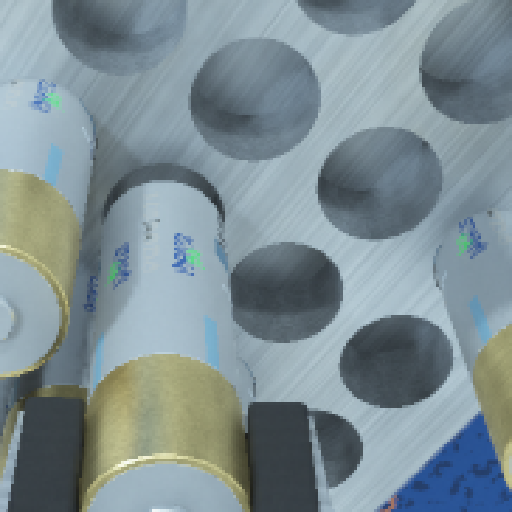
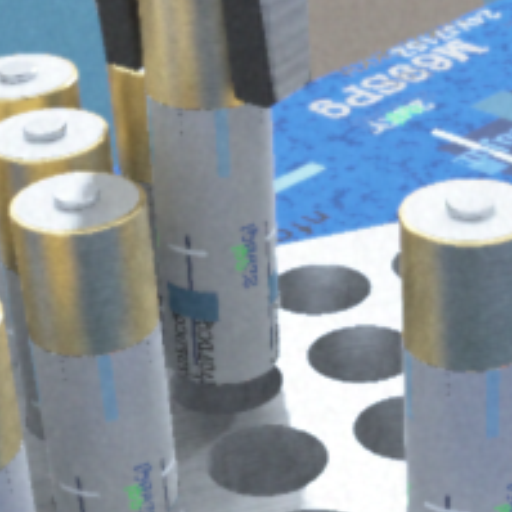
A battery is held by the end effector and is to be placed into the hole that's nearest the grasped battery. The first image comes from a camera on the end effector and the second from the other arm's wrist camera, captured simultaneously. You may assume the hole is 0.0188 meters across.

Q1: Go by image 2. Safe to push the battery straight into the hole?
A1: Yes. It's lined up and straight, so slide it straight in.
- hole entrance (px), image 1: [164, 219]
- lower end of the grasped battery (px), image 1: [163, 235]
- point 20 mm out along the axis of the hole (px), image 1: [161, 287]
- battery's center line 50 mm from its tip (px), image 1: [164, 438]
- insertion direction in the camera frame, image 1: [0.01, -0.57, 0.83]
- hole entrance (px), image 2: [226, 382]
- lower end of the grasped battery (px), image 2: [223, 355]
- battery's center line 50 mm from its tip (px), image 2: [206, 60]
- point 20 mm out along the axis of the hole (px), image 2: [216, 273]
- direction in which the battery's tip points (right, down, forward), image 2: [0.03, 0.85, 0.53]
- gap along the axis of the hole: 5.1 mm
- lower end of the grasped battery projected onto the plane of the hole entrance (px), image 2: [226, 382]
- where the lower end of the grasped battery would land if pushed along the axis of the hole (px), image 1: [163, 219]
